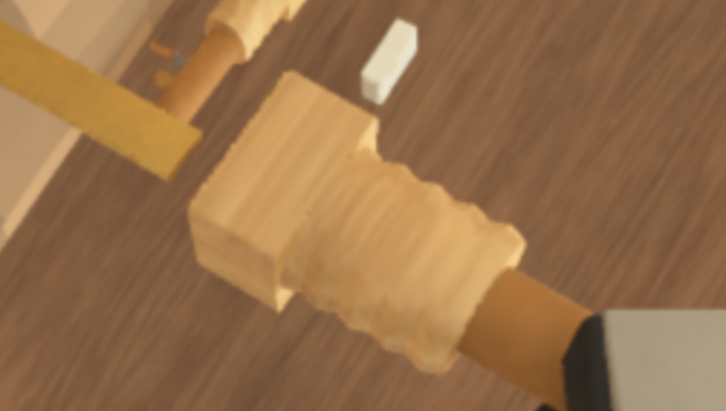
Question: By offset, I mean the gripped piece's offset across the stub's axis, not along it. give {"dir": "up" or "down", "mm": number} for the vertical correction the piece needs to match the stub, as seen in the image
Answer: {"dir": "down", "mm": 1.6}
